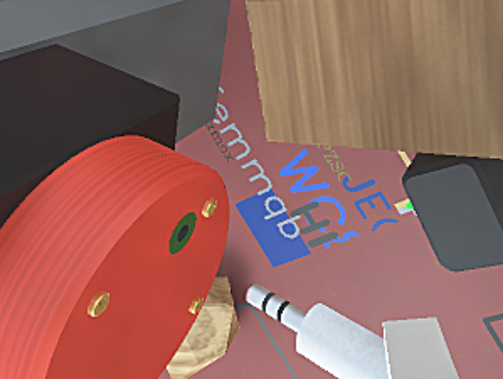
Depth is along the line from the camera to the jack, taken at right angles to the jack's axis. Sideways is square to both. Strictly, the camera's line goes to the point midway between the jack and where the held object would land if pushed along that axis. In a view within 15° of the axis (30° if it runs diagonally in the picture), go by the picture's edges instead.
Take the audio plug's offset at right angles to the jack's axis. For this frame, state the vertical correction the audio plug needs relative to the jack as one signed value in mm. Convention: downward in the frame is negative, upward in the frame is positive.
+3.7 mm
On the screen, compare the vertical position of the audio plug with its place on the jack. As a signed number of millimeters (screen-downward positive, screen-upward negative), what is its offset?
+3.7 mm
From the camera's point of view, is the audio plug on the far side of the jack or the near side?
The near side
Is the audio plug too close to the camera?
Yes.
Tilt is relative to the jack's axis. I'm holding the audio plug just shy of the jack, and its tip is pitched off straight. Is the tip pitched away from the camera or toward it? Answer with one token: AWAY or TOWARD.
AWAY
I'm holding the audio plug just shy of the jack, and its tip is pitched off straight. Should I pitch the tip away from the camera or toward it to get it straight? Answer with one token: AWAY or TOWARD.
TOWARD
